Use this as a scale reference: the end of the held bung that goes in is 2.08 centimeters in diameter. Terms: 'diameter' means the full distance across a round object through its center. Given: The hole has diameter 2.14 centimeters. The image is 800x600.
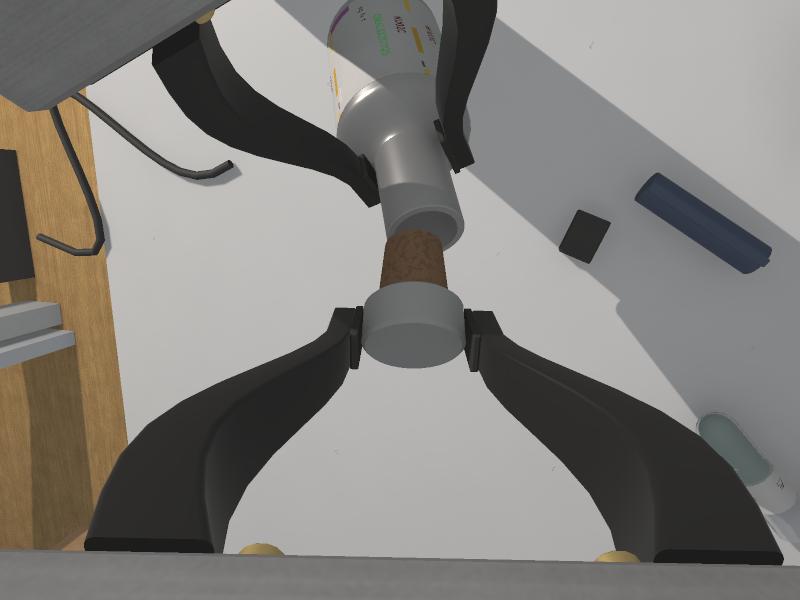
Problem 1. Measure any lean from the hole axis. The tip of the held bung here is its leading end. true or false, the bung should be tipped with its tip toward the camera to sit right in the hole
true

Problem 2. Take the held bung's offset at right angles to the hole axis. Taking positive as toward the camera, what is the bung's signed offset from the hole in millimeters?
+2.3 mm

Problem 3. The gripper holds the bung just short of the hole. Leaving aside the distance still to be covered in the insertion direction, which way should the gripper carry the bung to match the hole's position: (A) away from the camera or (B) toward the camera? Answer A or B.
A

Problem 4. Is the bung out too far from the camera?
No

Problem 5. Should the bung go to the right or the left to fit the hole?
It should go to the right.

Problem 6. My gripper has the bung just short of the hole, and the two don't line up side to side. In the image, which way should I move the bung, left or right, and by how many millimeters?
Right, 5.0 mm

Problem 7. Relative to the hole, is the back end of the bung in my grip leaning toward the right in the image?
No
